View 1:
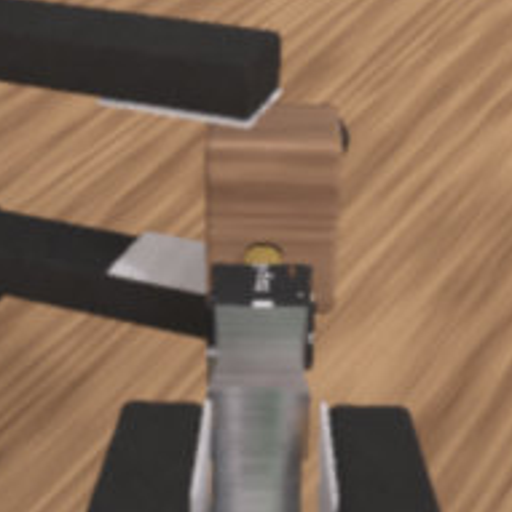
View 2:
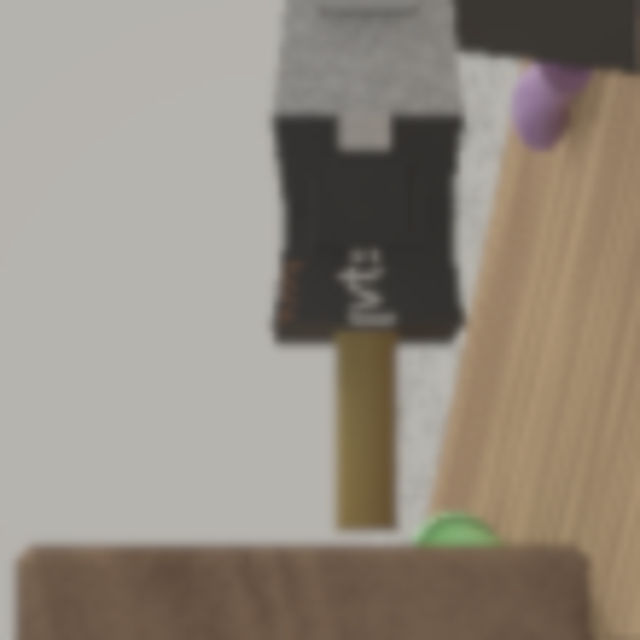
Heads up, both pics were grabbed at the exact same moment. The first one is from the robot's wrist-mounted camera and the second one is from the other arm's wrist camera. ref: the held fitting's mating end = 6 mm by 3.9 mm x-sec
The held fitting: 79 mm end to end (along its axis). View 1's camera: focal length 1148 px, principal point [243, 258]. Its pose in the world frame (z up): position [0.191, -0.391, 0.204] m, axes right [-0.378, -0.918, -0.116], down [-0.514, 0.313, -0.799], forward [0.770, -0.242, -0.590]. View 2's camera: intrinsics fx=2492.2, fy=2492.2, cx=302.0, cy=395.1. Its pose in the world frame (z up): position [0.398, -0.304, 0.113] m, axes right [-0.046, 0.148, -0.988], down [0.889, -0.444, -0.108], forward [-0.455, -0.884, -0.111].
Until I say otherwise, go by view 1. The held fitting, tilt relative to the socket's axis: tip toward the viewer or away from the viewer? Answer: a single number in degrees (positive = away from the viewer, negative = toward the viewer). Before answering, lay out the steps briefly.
Tip at [262, 255]
50 mm back along its center line: [257, 453]
If it were straight, that would be at [257, 452]
The difference has a component of 0.3 px away from the viewer
At about 5.98 px/mm, that's 0.3 / 5.98 = 0.1 mm
Its tail end leans asin(0.1 / 50) = 0° that way
Final answer: 0

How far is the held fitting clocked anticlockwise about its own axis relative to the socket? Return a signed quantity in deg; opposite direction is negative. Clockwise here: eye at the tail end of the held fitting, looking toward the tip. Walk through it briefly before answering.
Across its tip, its midline runs from [244, 255] to [280, 256]
Matched to the socket, that would run from [244, 255] to [280, 256]
So it's rolled about 0°
Final answer: 0

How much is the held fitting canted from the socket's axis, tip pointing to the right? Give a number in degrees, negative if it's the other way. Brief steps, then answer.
Tip at [262, 255]
50 mm back along its center line: [257, 453]
If it were straight, that would be at [257, 452]
The difference has a component of 0.2 px to the right
At about 7.78 px/mm, that's 0.2 / 7.78 = 0.0 mm
Its tail end leans asin(0.0 / 50) = 0° that way
Final answer: 0
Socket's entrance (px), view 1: [263, 253]
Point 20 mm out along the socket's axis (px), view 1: [261, 320]
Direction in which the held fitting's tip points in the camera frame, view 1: [0.03, -0.51, 0.86]
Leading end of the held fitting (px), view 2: [365, 533]
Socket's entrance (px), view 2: [365, 544]
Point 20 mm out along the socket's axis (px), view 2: [365, 214]
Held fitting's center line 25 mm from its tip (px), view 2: [365, 122]
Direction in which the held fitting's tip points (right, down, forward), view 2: [0.00, 1.00, -0.06]
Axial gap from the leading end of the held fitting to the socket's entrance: 0.7 mm
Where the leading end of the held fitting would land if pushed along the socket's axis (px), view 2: [365, 544]
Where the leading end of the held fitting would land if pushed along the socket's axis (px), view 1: [262, 253]
